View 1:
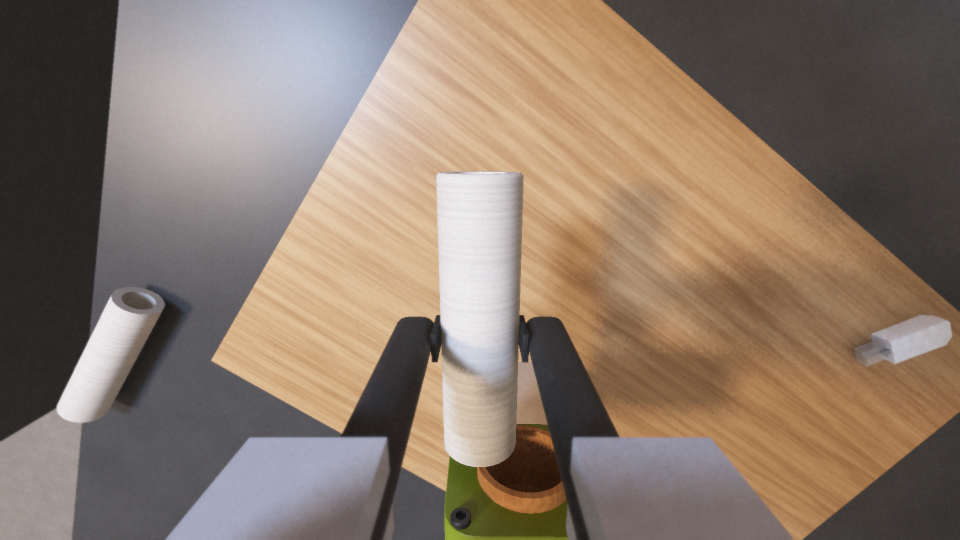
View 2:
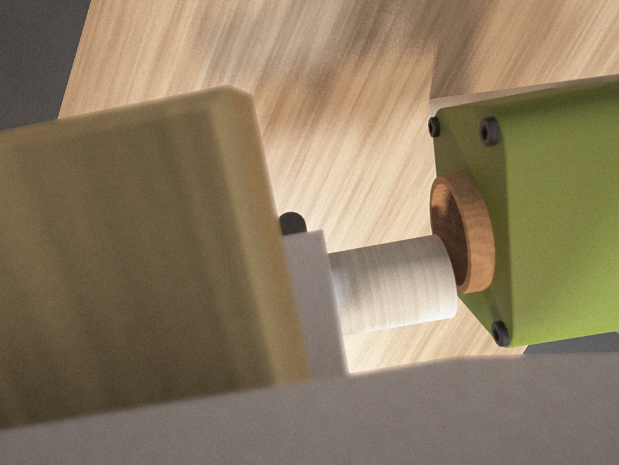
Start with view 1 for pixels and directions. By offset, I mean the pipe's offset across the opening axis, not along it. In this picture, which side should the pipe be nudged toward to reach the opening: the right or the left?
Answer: It should be nudged toward the right.

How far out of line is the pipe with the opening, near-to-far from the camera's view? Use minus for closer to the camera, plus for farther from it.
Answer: +7.2 mm

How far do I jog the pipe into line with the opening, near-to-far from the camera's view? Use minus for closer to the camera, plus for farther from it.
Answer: -7.2 mm
